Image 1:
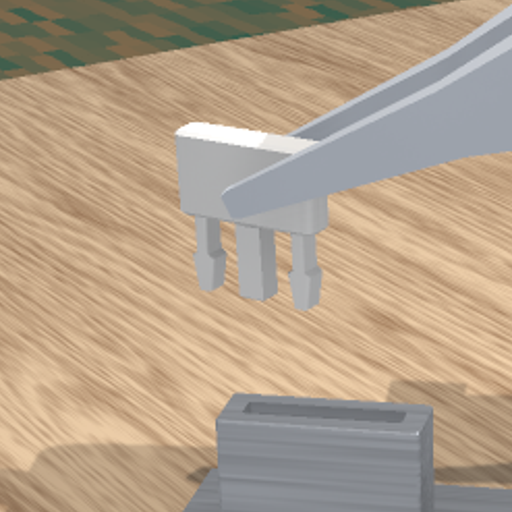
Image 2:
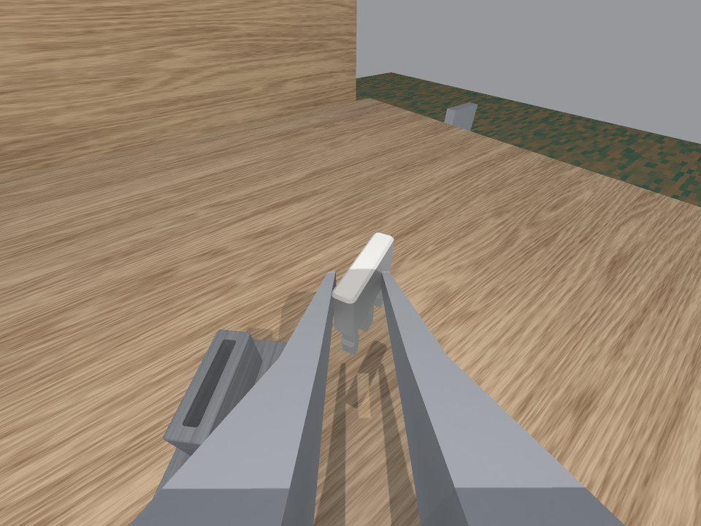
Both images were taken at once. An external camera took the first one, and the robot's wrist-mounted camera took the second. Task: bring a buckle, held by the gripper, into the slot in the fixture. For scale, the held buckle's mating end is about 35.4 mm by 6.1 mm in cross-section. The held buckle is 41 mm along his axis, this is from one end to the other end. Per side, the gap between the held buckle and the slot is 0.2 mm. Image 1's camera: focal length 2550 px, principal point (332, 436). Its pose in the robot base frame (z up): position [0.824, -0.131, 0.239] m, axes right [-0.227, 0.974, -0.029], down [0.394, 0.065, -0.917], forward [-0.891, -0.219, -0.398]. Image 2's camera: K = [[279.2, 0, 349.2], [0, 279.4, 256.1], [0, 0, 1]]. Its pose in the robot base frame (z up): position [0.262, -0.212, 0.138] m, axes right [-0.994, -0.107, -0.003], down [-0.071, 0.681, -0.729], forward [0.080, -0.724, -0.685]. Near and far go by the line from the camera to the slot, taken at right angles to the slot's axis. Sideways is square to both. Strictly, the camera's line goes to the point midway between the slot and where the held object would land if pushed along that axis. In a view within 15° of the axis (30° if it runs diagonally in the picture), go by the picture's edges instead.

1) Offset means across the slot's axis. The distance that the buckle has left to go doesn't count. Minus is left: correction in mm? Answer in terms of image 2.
-68.4 mm
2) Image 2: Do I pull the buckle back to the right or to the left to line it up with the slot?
left
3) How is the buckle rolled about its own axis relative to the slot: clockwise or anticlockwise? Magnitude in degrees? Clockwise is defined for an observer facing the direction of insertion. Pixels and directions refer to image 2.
21° clockwise
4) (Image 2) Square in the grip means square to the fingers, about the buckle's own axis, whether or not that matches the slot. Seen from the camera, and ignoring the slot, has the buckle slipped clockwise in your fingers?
Yes
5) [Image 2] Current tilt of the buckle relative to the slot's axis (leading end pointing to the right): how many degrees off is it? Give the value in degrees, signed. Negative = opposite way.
0
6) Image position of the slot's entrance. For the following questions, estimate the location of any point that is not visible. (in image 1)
(324, 412)
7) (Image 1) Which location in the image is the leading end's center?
(259, 295)
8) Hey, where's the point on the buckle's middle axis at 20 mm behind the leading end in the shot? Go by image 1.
(253, 218)
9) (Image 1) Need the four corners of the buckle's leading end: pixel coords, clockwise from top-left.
(199, 289), (213, 281), (320, 302), (305, 311)
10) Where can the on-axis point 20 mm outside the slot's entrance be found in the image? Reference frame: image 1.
(321, 327)
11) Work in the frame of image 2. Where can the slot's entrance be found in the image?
(212, 378)
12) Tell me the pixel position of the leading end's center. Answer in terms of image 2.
(364, 324)
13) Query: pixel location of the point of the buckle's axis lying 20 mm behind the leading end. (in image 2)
(364, 297)
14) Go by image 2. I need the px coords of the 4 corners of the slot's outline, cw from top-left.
(223, 339), (236, 340), (197, 427), (181, 425)
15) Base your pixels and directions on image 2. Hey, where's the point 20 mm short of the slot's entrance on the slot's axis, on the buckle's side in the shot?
(193, 354)
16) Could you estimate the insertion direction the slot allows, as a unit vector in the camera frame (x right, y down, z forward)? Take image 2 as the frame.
[0.00, 0.73, 0.68]
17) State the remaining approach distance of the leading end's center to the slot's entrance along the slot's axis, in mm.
2.9 mm
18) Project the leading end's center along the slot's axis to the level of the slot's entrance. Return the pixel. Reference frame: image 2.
(363, 328)
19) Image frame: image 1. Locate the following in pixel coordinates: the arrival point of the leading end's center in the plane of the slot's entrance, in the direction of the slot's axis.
(259, 307)
